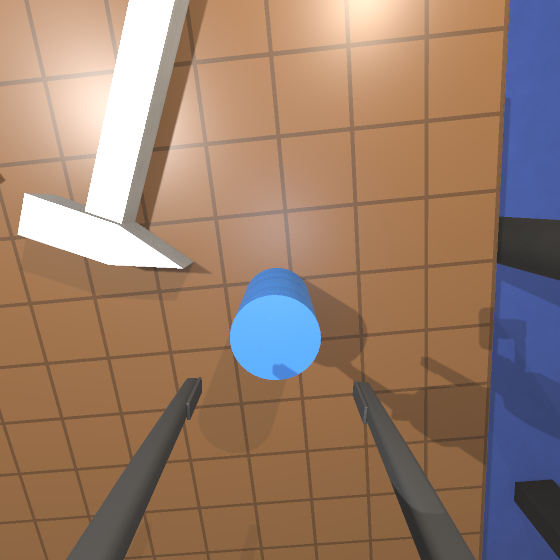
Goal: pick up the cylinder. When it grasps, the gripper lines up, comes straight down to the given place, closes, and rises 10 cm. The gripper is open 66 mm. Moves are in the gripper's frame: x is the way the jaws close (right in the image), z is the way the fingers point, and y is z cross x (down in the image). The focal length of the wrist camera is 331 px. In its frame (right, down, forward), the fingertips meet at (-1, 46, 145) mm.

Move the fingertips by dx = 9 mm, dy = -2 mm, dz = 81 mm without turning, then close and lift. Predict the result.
A finger hits the cylinder on the way in.

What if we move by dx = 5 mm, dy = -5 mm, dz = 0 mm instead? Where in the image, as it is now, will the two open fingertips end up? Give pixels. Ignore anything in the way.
(213, 375) and (365, 378)

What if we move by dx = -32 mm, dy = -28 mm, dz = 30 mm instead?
(151, 302) and (282, 305)
